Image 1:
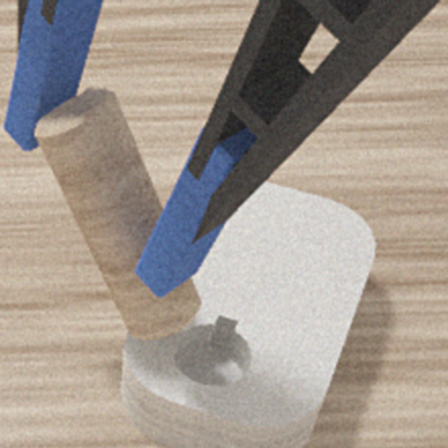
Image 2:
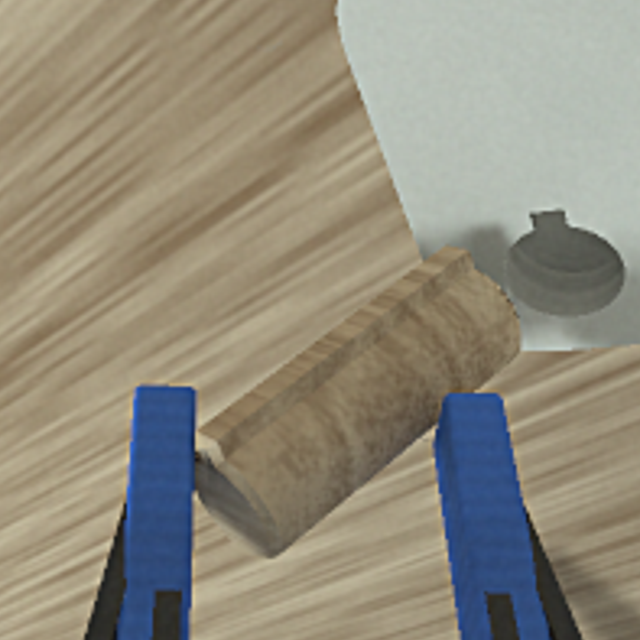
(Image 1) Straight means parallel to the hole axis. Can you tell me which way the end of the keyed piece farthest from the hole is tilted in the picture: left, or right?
Left

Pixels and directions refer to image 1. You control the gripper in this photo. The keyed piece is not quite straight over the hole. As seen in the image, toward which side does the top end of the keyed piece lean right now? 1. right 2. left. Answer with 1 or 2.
2

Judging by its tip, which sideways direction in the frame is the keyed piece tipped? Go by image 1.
Right

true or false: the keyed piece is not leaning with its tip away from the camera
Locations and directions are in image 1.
true

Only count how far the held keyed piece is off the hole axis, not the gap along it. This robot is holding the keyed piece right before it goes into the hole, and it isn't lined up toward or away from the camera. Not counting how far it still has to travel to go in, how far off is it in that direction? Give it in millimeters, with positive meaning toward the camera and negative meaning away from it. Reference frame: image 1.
-2 mm

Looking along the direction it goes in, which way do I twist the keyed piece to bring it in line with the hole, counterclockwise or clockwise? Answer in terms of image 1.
Twist it 3° clockwise.

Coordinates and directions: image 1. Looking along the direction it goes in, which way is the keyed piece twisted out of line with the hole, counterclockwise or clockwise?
It's twisted 3° counterclockwise out of line.

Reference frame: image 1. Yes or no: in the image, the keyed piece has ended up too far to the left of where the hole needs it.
Yes

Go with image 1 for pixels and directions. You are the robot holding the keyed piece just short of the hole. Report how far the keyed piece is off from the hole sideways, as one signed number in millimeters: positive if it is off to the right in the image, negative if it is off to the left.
-9 mm

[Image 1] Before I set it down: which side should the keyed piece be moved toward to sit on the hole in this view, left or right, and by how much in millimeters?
Right, 9 millimeters
